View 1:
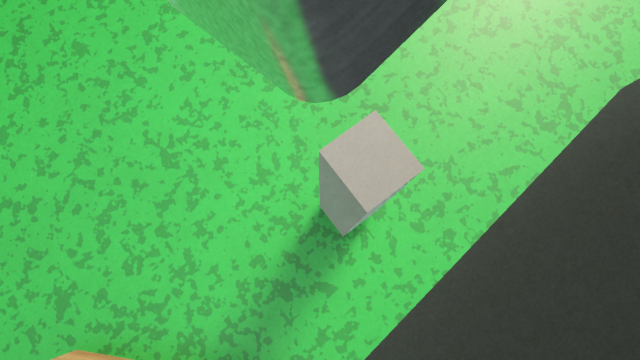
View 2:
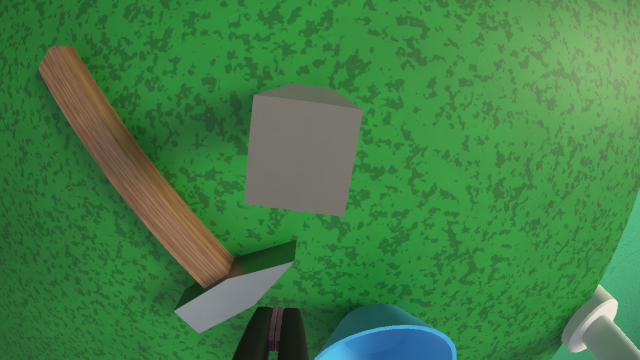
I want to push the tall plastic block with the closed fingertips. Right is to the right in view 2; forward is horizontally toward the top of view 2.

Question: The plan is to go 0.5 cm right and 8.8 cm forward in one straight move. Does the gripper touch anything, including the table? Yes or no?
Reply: Yes
